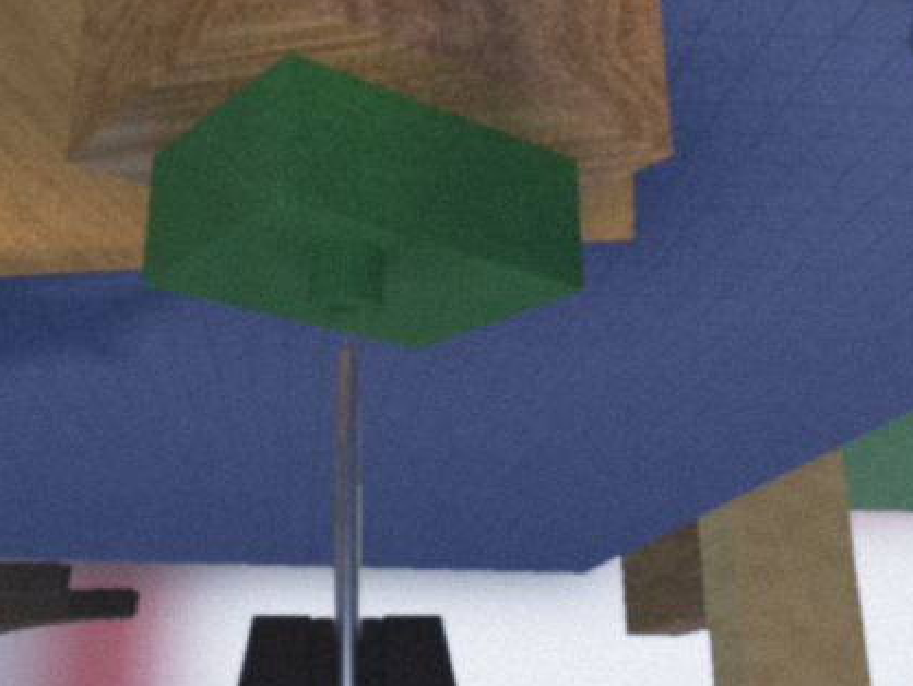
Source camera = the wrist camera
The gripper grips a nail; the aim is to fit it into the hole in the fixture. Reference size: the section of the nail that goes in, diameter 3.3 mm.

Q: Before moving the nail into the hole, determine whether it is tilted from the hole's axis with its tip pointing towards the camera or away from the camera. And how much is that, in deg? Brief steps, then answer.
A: If it were straight, the nail would be seen about 73° from end-on
It's seen about 69° from end-on
Its rear end leans 73 - 69 = 4° towards the camera, so its tip points away from the camera
=> away, 4°
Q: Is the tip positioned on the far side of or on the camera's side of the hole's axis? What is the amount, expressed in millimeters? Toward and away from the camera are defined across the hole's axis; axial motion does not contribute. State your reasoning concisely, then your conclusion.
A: Tip at [347, 338], hole at [345, 311]
Gap along the axis ≈ 7.2 mm
Pushed straight in, it lands at [348, 289]
Its miss has a component of 22.8 px towards the camera
Scale that way ≈ 2.29 px/mm
Offset = 22.8 / 2.29 = 10.0 mm
=> camera's side, 10.0 mm
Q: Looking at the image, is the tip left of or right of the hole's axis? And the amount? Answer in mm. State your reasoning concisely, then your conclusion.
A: Tip at [347, 338], hole at [345, 311]
Gap along the axis ≈ 7.2 mm
Pushed straight in, it lands at [348, 289]
Its miss has a component of 2.4 px right
Scale that way ≈ 6.94 px/mm
Offset = 2.4 / 6.94 = 0.3 mm
=> right, 0.3 mm
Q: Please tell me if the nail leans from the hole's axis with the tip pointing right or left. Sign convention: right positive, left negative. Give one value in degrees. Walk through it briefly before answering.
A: Tip at [347, 338]
30 mm back along its center line: [347, 559]
If it were straight, that would be at [342, 561]
The difference has a component of 4.9 px right
At about 7.81 px/mm, that's 4.9 / 7.81 = 0.6 mm
Its rear end leans asin(0.6 / 30) = 1° that way, so its tip points left
=> -1
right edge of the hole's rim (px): [360, 312]
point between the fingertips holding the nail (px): [347, 667]
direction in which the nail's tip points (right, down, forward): [0.00, -0.91, 0.42]
